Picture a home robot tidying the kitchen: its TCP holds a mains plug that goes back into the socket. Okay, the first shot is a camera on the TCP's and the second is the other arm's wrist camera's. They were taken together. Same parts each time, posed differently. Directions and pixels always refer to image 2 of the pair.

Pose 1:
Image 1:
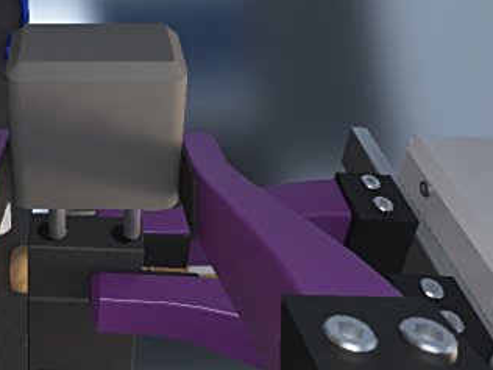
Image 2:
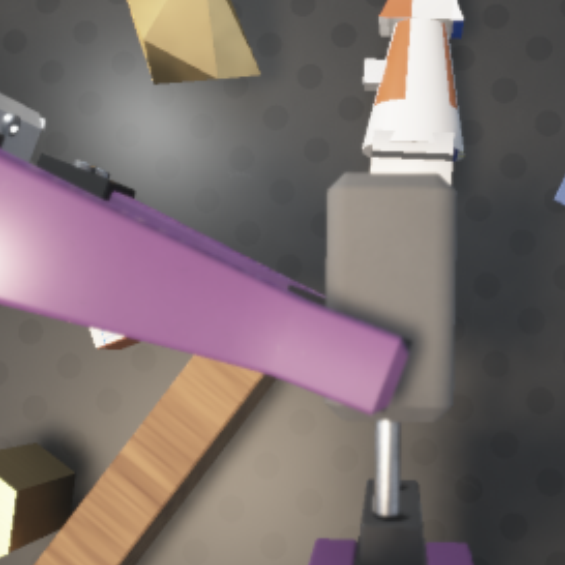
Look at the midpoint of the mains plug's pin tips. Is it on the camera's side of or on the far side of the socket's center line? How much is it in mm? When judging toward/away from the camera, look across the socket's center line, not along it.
Camera's side, 2 mm

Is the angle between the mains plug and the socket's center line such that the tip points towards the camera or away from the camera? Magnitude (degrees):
Towards, 2°

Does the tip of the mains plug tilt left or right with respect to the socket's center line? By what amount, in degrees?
0°

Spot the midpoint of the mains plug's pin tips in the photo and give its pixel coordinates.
[386, 500]

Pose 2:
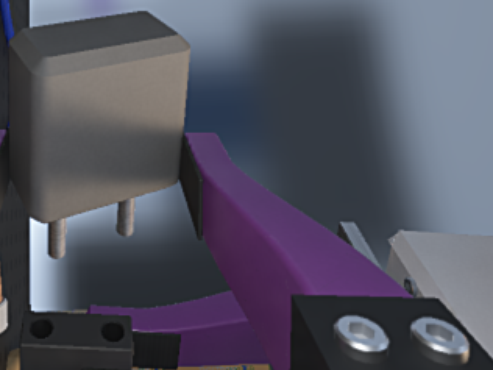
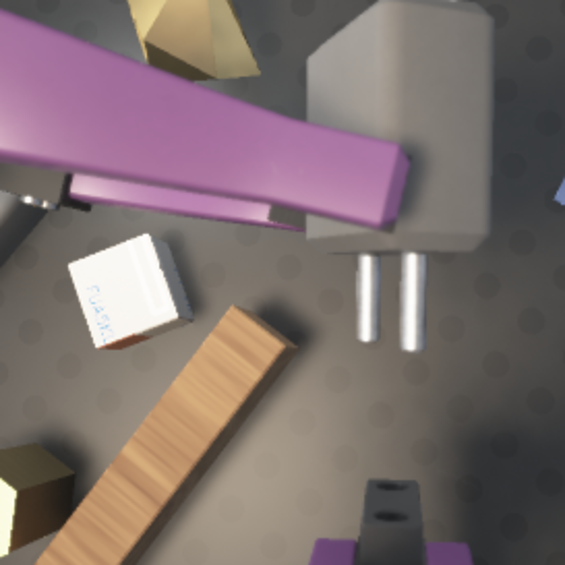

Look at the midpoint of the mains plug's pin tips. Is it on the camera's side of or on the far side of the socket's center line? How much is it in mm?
Camera's side, 3 mm

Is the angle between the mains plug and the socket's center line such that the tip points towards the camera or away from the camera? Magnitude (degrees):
0°

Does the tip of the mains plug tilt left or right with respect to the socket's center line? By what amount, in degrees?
0°

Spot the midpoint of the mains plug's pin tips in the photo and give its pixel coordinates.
[389, 346]

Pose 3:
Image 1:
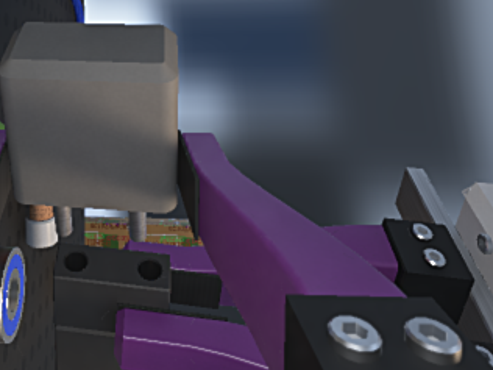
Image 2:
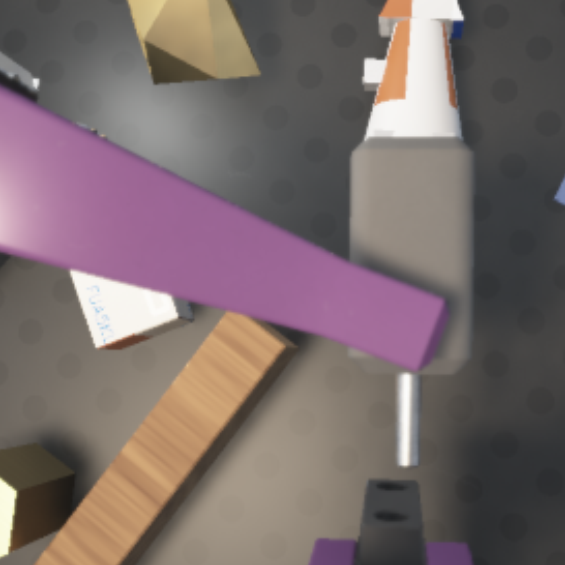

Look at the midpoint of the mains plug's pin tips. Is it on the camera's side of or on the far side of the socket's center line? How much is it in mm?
Far side, 3 mm

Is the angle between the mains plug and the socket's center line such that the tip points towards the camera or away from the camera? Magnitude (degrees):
Towards, 3°

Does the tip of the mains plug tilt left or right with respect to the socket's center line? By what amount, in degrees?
0°

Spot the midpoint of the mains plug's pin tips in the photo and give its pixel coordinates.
[406, 456]

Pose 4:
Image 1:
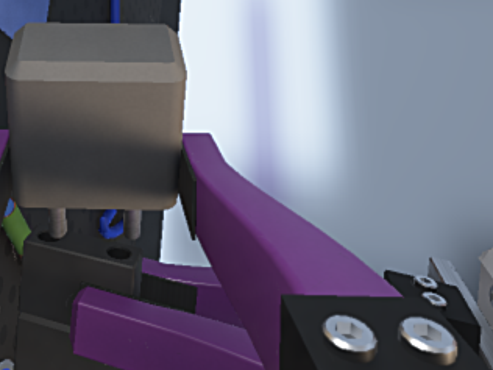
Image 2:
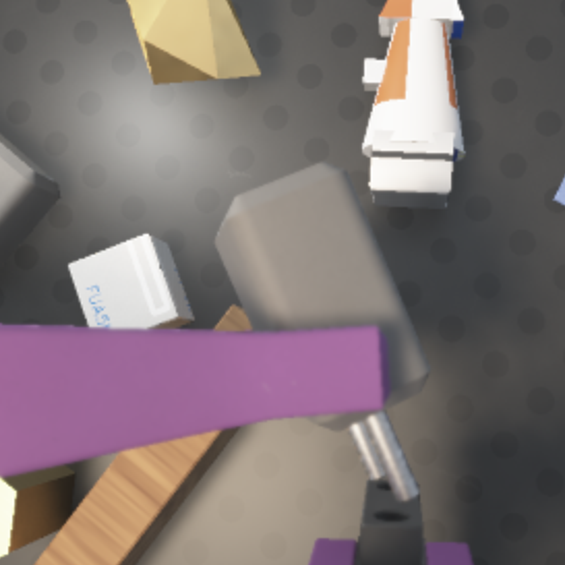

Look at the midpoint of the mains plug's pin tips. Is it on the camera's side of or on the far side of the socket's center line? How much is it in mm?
Camera's side, 3 mm

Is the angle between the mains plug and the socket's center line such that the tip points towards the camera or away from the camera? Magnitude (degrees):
Away, 3°

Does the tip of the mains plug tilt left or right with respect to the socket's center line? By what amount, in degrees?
Right, 24°

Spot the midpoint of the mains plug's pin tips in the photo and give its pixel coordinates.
[393, 486]

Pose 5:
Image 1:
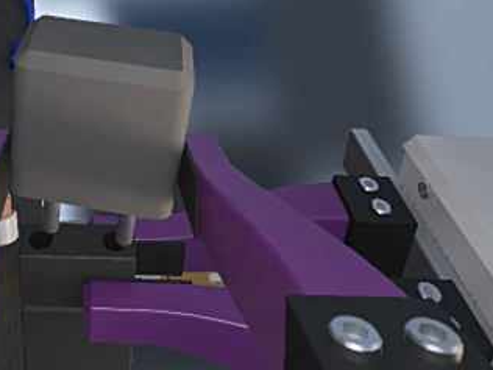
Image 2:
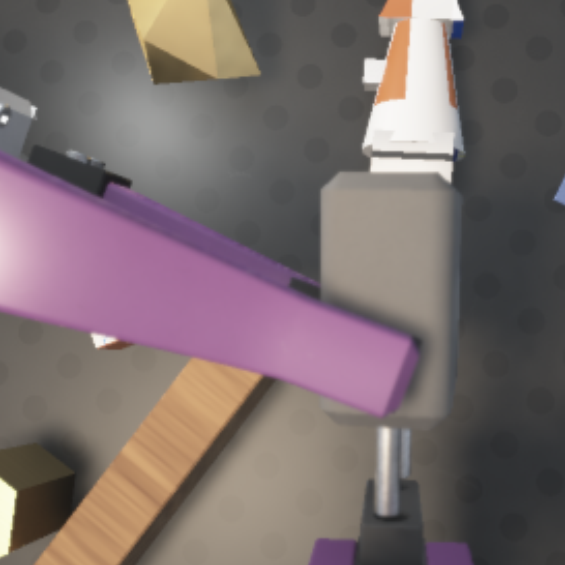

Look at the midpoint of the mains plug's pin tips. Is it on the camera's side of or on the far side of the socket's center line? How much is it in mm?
Camera's side, 2 mm

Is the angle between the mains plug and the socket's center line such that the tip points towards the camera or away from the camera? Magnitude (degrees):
Away, 5°

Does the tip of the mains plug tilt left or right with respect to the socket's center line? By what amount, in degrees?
0°

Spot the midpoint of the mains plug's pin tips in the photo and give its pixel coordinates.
[393, 493]
